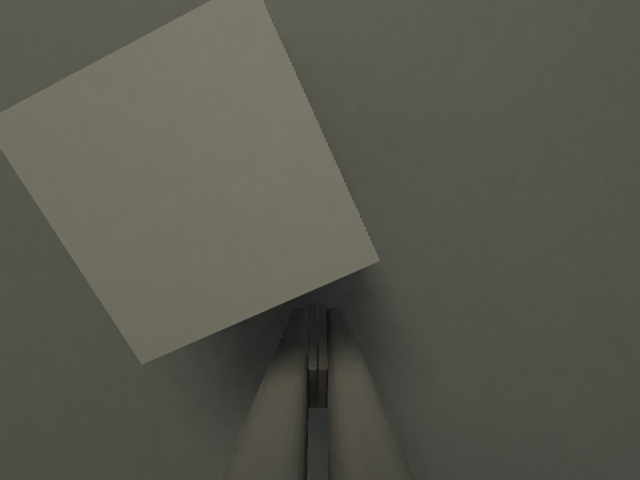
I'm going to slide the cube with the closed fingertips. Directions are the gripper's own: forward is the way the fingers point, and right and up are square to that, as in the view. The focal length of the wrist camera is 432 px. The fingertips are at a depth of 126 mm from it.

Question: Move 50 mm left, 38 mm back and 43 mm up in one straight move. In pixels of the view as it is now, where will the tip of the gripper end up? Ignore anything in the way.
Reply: (8, 329)

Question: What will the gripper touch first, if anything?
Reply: The cube
